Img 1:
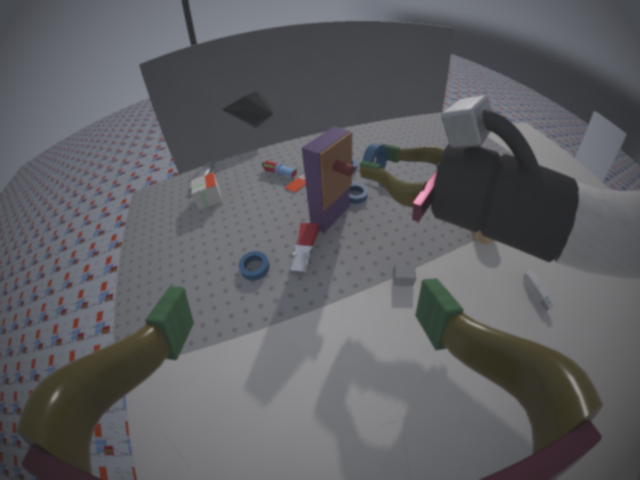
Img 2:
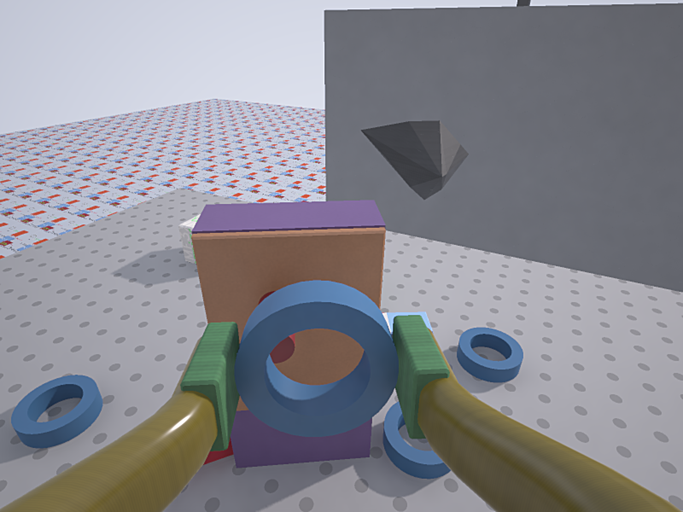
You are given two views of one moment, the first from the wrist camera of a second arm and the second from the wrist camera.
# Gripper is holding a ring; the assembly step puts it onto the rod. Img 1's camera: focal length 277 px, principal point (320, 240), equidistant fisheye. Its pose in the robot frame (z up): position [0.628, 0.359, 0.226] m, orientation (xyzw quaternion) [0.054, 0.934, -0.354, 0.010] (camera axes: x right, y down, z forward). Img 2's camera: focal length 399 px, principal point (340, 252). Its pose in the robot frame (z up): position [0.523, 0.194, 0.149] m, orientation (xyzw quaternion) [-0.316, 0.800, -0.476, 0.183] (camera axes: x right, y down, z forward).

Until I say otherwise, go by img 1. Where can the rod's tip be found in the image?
(351, 171)
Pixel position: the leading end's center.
(370, 159)
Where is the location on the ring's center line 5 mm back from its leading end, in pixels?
(375, 160)
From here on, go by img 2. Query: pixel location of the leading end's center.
(317, 346)
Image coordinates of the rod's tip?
(273, 347)
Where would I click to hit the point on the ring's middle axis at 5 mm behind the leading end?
(317, 361)
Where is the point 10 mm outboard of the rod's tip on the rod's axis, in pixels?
(271, 377)
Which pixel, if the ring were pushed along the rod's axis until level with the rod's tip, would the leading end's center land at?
(314, 308)
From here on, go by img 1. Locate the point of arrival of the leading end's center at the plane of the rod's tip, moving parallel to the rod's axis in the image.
(357, 155)
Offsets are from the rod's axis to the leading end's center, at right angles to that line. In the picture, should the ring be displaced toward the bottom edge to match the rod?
Yes
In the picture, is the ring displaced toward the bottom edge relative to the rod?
No
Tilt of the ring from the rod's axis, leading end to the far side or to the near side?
far side
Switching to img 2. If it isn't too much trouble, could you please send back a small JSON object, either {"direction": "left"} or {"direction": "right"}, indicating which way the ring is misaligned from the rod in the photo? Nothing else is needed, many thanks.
{"direction": "right"}
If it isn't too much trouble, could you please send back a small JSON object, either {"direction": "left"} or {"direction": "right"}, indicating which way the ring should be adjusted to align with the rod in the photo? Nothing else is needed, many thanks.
{"direction": "left"}
